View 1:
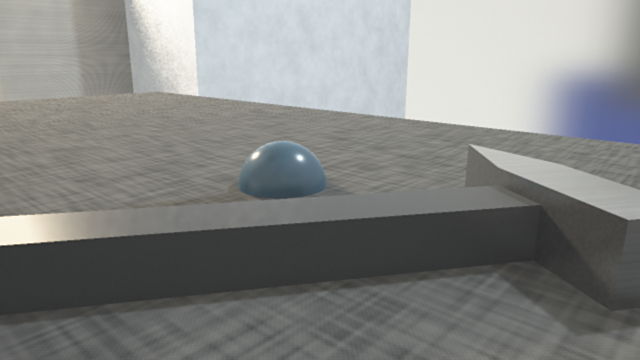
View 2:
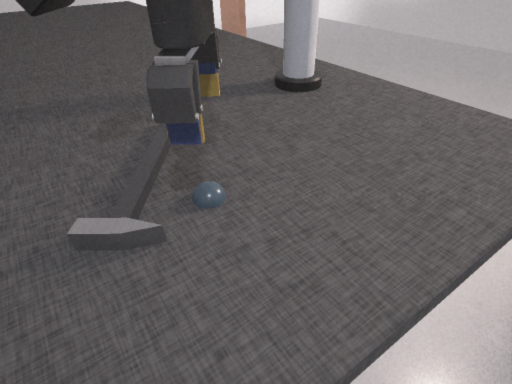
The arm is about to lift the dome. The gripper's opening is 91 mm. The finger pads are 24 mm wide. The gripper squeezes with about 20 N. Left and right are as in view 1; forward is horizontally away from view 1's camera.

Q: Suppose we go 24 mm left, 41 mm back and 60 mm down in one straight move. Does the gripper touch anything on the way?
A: No
